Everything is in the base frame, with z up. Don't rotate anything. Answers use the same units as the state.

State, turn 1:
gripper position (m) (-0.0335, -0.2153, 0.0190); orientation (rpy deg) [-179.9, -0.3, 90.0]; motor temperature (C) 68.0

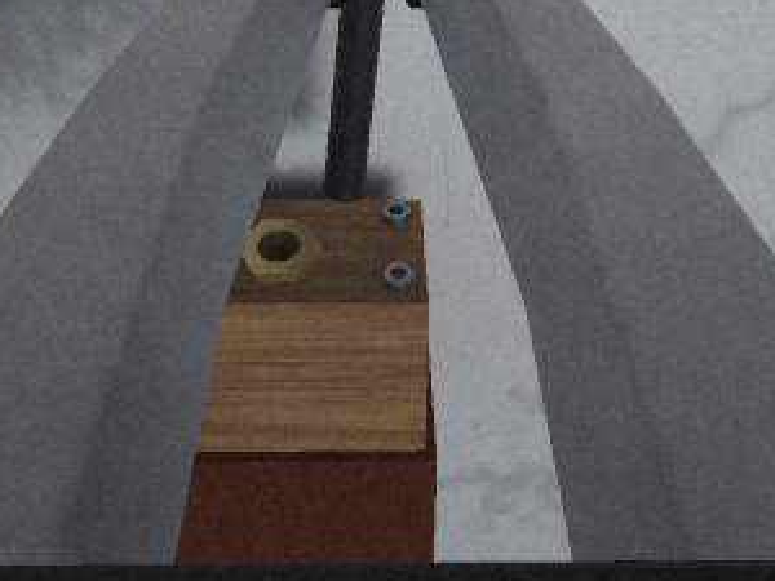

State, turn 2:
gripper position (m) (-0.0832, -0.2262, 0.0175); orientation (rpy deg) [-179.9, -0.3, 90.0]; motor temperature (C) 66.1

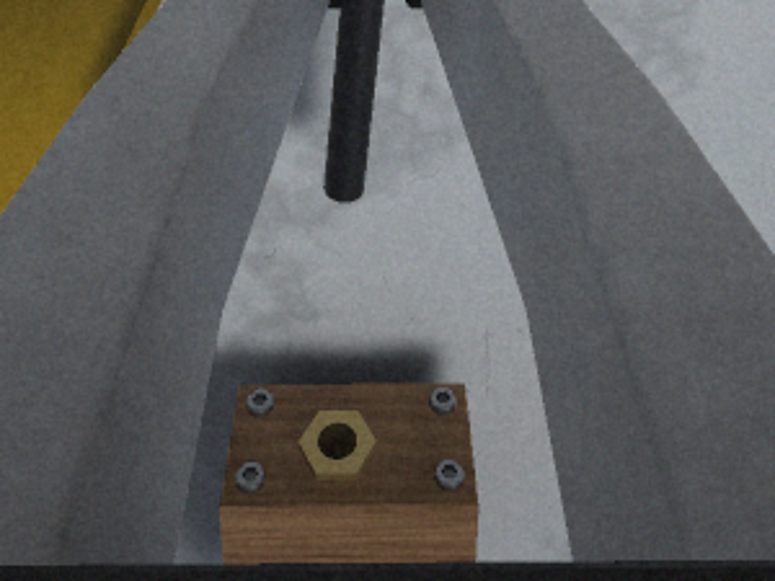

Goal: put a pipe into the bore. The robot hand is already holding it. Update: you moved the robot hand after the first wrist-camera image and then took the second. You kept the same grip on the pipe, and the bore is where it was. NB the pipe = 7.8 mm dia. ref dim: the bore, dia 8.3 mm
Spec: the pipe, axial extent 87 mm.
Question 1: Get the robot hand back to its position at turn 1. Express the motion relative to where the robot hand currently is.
(0.0497, 0.0109, 0.0015)
